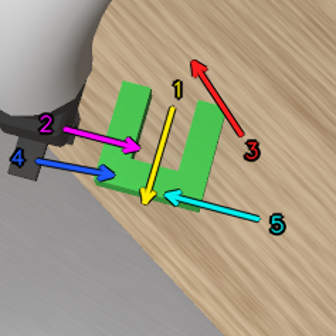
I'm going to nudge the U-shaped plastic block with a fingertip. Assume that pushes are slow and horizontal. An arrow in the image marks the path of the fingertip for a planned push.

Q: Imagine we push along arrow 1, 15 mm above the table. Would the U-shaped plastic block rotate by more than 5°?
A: No.
